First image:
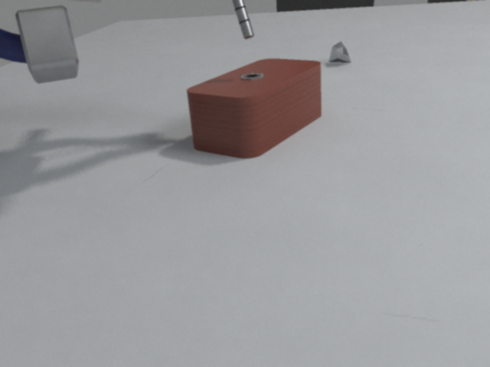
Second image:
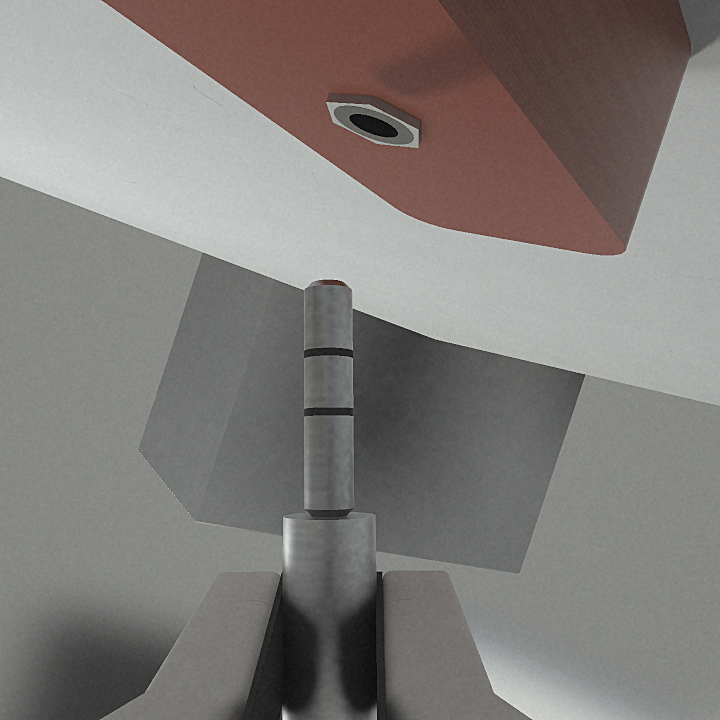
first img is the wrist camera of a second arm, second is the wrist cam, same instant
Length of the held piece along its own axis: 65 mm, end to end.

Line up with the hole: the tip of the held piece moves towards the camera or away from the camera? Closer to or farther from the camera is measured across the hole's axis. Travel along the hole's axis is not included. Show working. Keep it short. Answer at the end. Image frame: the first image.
The first image: tip at (249, 38), hole at (252, 75)
The second image: tip at (328, 283), hole at (373, 125)
Let g be the gap along the axis, d the offset away from the first image's camera, and s the offset to the right in the first image
s ≈ 0.0 mm
In the first image it looks 21.1 mm out along the axis: 0.97 g + 0.23 d = 21.1
In the second image it looks 0.8 mm across the axis (right is positive): 0.96 d - 0.27 s = 0.8
Solving: g = 21.6 mm, d = 0.8 mm
Final answer: towards
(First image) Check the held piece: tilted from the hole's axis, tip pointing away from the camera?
no
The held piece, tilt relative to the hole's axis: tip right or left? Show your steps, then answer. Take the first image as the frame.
Tip at (249, 38)
10 mm back along its center line: (244, 20)
If it were straight, that would be at (248, 19)
The difference has a component of 4.2 px left
At about 1.78 px/mm, that's 4.2 / 1.78 = 2.4 mm
Its back end leans asin(2.4 / 10) = 14° that way, so its tip points right
Final answer: right
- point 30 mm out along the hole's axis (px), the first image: (248, 22)
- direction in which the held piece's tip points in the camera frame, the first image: [0.31, 0.94, 0.15]
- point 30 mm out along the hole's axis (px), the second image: (302, 343)
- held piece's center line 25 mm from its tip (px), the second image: (329, 475)
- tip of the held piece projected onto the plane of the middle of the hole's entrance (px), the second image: (379, 128)
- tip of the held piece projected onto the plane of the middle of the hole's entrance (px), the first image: (252, 75)
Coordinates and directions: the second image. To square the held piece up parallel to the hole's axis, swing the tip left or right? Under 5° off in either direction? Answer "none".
right
